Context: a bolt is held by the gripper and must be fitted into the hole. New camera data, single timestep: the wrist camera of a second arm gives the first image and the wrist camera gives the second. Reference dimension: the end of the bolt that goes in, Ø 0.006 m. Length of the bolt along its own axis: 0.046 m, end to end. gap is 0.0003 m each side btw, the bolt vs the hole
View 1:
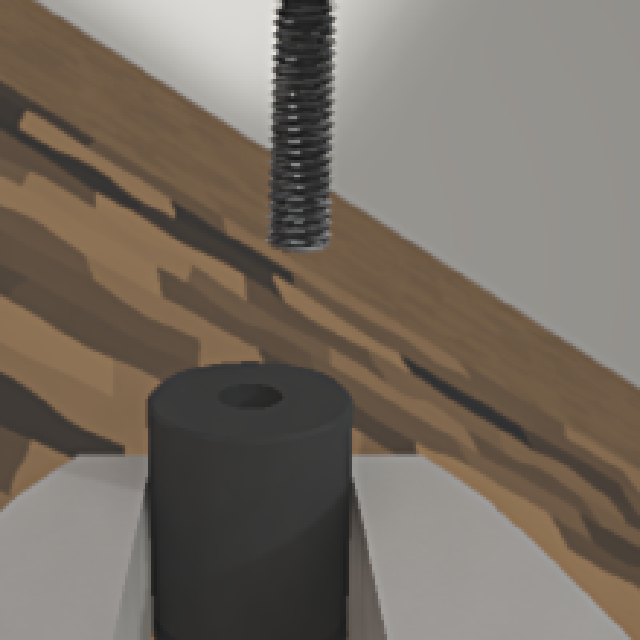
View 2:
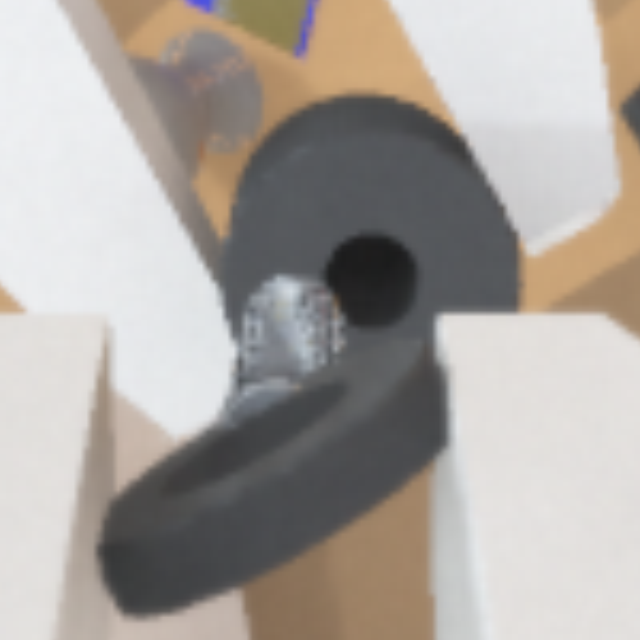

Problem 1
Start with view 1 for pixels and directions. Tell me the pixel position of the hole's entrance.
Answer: (250, 396)

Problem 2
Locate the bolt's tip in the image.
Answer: (297, 244)

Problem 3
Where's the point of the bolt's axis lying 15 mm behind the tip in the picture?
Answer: (302, 81)

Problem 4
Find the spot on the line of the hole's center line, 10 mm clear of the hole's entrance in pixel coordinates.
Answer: (250, 299)

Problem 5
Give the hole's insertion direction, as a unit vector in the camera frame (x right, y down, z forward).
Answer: [0.00, 0.96, 0.27]

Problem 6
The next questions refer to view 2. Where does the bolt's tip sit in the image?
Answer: (293, 321)

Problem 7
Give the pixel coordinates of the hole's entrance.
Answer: (371, 281)

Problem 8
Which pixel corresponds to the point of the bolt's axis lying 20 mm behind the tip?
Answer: (284, 392)

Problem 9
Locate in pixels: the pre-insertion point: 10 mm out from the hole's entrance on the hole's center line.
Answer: (376, 308)

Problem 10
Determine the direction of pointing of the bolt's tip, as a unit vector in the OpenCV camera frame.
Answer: [0.01, -0.01, 1.00]

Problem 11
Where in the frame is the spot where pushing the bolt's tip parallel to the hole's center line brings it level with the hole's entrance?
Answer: (294, 276)

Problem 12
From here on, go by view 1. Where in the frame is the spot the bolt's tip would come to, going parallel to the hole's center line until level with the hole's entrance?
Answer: (295, 407)

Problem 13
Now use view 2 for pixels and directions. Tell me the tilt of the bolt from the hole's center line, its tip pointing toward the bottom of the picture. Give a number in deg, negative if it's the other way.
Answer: 0

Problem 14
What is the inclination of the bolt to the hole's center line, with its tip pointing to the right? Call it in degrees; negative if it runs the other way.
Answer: +1

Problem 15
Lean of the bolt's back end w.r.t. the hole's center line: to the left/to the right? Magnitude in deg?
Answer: 1° left

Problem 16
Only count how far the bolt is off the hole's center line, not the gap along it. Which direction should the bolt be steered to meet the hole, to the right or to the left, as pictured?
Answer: It should be steered to the right.

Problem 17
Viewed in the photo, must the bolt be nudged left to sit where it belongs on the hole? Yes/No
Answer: No

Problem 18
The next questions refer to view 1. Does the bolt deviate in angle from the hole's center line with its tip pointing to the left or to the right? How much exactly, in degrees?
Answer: 1° left

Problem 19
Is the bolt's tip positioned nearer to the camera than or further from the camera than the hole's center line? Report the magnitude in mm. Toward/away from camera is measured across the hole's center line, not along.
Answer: 2.7 mm nearer
